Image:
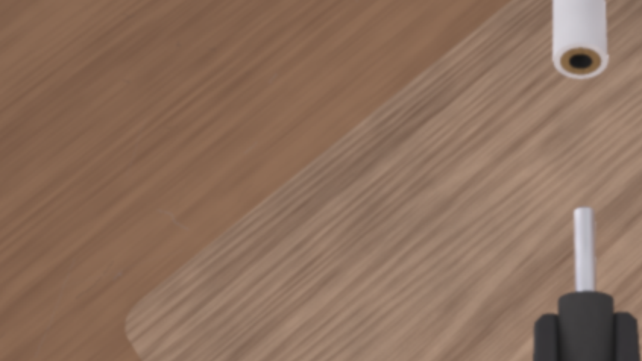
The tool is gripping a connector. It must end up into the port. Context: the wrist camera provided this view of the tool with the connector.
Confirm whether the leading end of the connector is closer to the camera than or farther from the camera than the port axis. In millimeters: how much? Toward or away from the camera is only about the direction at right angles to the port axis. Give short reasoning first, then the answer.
Tip at (584, 209), port at (580, 61)
Gap along the axis ≈ 24.5 mm
Pushed straight in, it lands at (581, 101)
Its miss has a component of 39.7 px farther from the camera
Scale that way ≈ 3.29 px/mm
Offset = 39.7 / 3.29 = 12.1 mm
Final answer: 12.1 mm farther
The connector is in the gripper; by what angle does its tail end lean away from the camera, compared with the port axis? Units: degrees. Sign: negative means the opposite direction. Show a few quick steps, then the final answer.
If it were straight, the connector would be seen about 62° from end-on
It's seen about 64° from end-on
Its tail end leans 64 - 62 = 2° farther from the camera, so its tip points closer to the camera
Final answer: 2
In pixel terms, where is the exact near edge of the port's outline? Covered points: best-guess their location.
(580, 53)
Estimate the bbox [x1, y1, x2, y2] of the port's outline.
[568, 53, 592, 69]
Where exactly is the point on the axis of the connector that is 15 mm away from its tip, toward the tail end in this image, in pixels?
(585, 284)
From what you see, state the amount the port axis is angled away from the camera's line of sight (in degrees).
51
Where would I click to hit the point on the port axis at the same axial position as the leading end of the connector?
(583, 176)
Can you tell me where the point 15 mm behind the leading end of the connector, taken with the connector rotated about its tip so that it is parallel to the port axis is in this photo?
(586, 283)
